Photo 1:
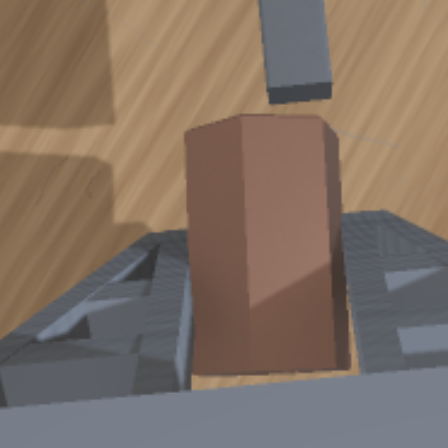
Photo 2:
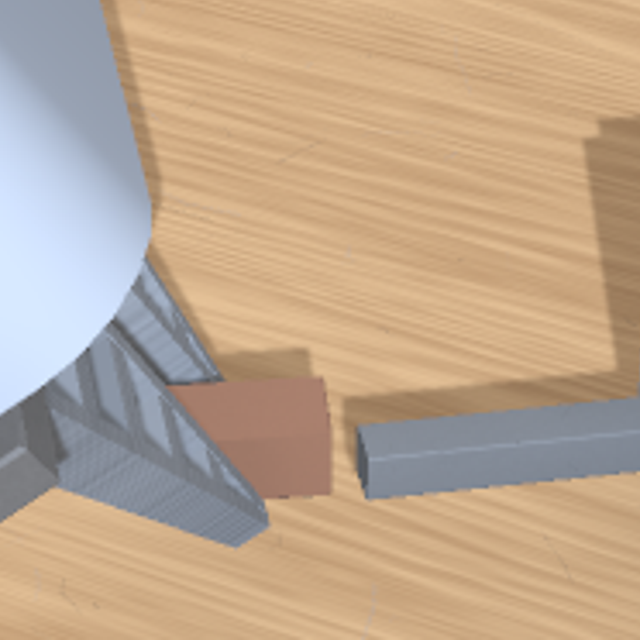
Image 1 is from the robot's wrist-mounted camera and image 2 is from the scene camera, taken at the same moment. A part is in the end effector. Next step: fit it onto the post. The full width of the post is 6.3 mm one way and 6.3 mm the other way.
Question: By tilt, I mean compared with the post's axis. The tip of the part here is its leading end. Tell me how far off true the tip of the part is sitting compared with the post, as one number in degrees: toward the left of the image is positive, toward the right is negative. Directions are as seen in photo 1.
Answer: -3°
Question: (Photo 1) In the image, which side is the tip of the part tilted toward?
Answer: Right
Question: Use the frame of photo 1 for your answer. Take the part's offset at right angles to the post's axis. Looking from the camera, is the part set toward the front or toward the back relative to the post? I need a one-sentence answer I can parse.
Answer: It is set toward the front.
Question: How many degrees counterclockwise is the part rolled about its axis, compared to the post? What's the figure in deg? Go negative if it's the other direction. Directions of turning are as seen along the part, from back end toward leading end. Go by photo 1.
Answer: -19
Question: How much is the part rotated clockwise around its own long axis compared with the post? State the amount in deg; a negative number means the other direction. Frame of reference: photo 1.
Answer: 19
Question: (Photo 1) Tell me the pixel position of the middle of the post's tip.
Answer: [300, 93]
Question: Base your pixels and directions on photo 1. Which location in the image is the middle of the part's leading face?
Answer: [262, 131]
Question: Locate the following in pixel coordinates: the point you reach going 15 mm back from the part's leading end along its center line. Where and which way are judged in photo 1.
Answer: [269, 285]
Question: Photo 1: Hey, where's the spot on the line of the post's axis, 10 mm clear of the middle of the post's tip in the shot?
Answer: [310, 193]
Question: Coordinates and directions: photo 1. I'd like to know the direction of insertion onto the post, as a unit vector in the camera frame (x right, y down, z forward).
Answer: [-0.09, -0.98, 0.15]
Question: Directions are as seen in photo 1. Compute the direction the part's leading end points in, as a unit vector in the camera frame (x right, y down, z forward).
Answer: [-0.04, -0.99, 0.15]
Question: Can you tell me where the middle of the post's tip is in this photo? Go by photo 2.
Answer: [361, 462]
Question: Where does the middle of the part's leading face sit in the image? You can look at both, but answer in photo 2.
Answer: [323, 436]
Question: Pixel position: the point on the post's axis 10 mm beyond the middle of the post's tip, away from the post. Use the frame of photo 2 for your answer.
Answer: [276, 471]
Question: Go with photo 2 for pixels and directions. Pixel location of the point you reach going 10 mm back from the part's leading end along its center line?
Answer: [238, 441]
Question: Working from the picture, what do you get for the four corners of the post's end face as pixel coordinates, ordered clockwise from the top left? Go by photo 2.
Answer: [357, 423], [368, 459], [366, 502], [355, 466]
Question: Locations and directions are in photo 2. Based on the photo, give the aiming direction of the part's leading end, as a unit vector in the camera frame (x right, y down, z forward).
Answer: [0.99, -0.04, 0.12]
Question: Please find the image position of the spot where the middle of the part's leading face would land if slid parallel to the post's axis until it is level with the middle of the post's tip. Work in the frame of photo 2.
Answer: [355, 432]
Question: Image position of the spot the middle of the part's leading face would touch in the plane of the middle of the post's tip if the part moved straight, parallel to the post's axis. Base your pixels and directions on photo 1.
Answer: [259, 94]
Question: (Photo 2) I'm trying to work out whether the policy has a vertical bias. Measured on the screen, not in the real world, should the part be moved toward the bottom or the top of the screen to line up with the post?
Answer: Bottom
